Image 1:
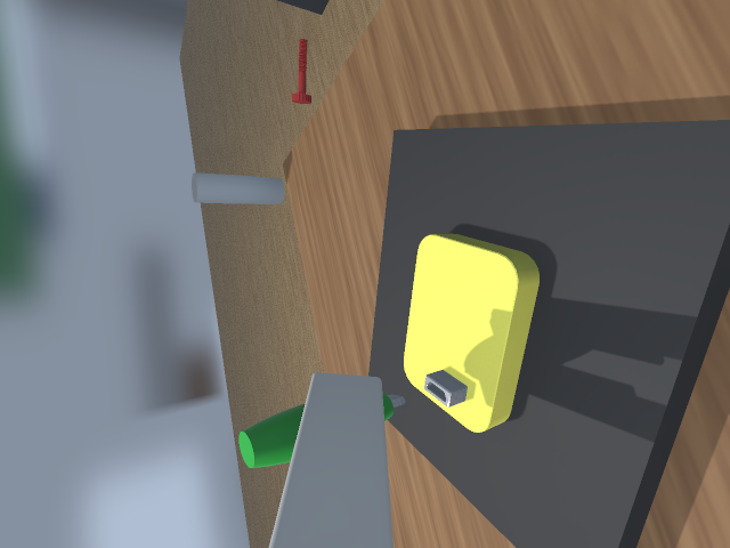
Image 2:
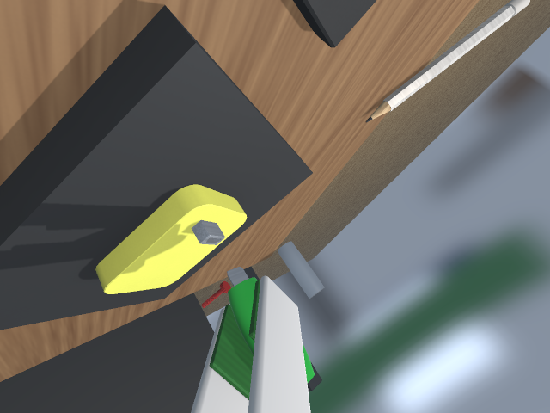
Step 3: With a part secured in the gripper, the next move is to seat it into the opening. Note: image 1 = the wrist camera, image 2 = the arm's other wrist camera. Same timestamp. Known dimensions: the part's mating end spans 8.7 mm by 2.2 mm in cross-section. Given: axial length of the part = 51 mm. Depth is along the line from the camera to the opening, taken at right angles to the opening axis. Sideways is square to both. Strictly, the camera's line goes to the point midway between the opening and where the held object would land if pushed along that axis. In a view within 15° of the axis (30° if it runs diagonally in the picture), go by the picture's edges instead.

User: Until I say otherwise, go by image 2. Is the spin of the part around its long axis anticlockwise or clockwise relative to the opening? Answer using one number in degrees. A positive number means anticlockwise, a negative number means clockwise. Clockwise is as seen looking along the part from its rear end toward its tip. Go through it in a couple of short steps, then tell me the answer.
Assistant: Across its tip, its midline runs from [226, 272] to [238, 267]
Matched to the opening, that would run from [228, 270] to [236, 269]
So it's rolled about 25° anticlockwise
=> 25

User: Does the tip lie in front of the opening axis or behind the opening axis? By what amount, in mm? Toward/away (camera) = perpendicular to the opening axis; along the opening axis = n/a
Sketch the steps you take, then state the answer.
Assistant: Image 2: tip at [232, 269], opening at [213, 240]
Image 1: tip at [398, 398], opening at [436, 390]
Let g be the gap along the axis, d the offset away from image 2's camera, and s the offset to the right in image 2
s ≈ 0.8 mm
In image 2 it looks 15.0 mm out along the axis: 0.93 g + 0.37 d = 15.0
In image 1 it looks -1.8 mm across the axis (down is positive): -0.93 d + 0.36 s = -1.8
Solving: g = 15.2 mm, d = 2.2 mm
=> behind, 2.2 mm

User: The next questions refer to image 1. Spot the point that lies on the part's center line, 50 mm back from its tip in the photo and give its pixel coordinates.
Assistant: [250, 448]

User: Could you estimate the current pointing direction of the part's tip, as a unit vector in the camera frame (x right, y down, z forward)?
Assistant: [0.83, -0.07, 0.55]

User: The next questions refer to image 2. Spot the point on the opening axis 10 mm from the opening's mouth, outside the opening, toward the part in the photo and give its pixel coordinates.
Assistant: [224, 259]

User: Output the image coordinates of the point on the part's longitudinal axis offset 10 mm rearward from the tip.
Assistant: [244, 289]

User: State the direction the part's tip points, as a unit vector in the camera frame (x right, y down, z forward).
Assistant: [-0.55, -0.75, 0.36]

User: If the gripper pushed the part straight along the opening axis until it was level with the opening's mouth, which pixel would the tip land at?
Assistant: [216, 241]

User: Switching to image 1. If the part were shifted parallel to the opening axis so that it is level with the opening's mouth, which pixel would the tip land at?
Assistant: [431, 386]
